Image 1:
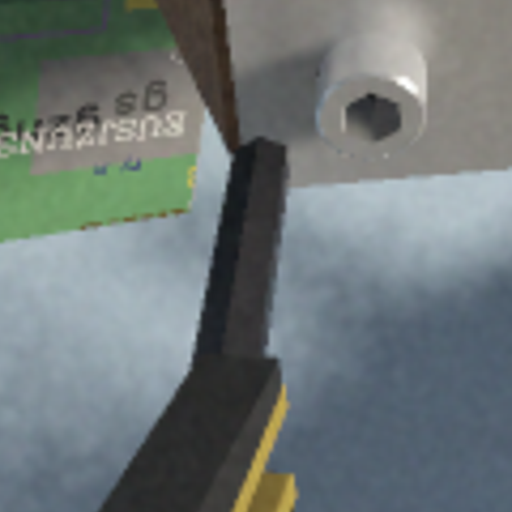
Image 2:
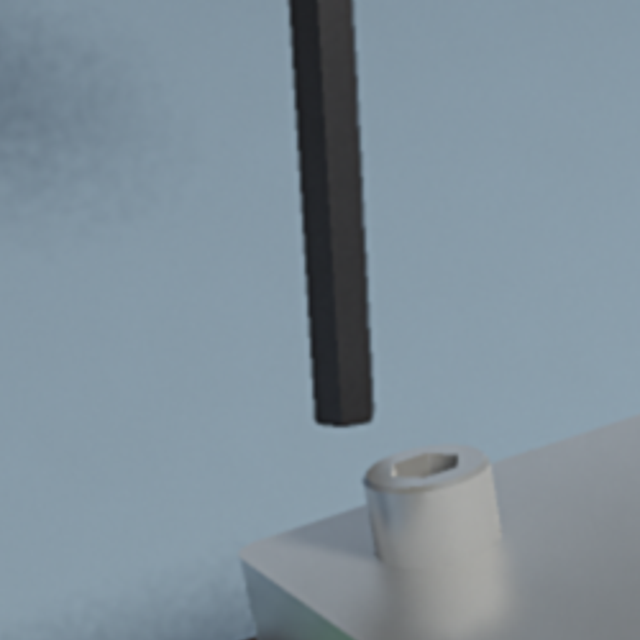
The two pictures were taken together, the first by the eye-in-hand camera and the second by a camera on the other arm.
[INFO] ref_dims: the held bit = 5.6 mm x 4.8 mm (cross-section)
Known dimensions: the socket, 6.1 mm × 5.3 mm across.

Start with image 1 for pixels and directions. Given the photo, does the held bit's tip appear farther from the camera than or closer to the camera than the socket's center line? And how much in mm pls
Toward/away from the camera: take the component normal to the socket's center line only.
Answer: farther, 3.3 mm

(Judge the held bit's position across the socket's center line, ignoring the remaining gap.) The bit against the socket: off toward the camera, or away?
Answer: away

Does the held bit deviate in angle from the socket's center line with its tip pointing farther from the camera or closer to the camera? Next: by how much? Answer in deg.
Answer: farther, 8°

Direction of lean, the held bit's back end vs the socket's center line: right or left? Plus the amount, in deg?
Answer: left, 1°
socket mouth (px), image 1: (371, 118)
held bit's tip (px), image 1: (262, 160)
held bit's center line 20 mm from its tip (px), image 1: (239, 297)
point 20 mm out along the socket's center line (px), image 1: (368, 272)
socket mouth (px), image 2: (425, 465)
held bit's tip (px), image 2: (345, 420)
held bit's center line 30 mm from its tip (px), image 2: (324, 50)
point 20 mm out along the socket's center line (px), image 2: (383, 218)
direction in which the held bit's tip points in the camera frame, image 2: [0.03, 0.95, 0.30]
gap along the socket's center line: 2.2 mm
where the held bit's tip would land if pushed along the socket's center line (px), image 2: (349, 445)
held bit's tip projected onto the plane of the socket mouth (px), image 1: (263, 144)
